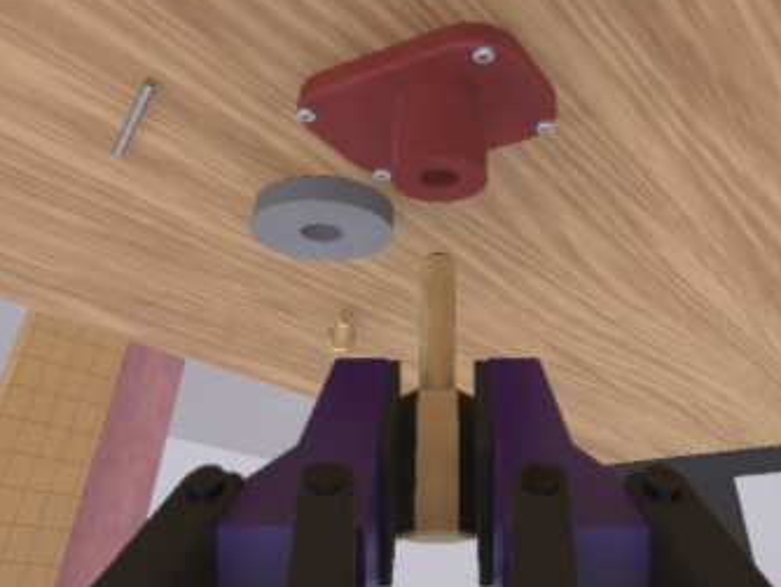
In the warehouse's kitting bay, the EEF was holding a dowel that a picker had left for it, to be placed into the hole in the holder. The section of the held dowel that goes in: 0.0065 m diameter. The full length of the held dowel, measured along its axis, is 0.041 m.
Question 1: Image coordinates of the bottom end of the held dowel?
[438, 258]
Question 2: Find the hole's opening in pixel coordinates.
[439, 180]
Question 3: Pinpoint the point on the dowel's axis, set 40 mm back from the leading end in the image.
[436, 528]
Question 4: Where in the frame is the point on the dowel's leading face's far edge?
[438, 263]
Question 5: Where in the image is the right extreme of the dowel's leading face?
[452, 258]
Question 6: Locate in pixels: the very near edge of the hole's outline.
[439, 170]
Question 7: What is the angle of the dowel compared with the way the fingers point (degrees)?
45 degrees
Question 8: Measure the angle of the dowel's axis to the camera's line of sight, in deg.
68 degrees
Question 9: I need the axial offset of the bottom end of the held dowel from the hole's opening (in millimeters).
18 mm
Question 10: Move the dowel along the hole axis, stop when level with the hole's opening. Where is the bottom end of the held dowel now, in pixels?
[439, 170]
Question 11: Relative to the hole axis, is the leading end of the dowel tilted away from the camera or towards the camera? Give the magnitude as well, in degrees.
0 degrees
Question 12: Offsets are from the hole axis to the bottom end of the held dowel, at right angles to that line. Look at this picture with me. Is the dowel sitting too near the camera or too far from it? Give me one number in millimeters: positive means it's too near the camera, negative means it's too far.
+4 mm
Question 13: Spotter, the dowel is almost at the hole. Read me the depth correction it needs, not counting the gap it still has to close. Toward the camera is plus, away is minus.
-4 mm
